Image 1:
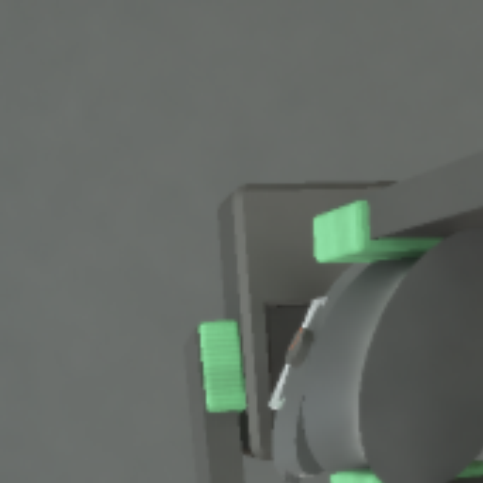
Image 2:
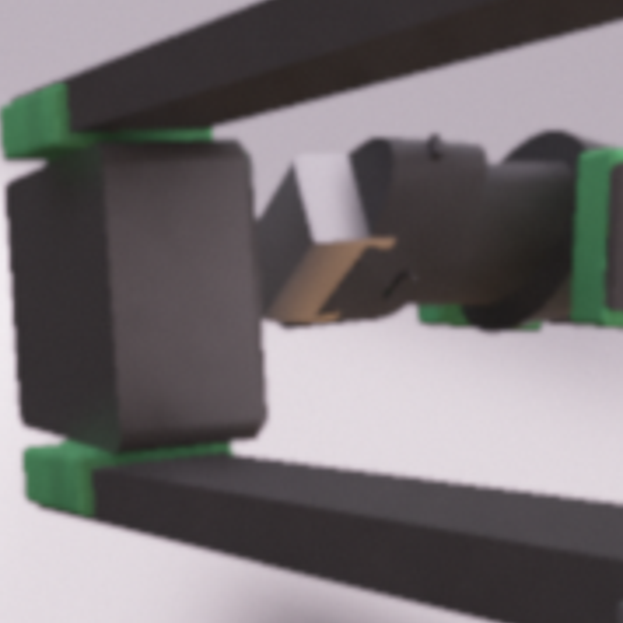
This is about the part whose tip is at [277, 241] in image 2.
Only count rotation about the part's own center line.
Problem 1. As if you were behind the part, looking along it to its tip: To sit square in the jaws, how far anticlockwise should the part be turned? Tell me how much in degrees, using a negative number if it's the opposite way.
28
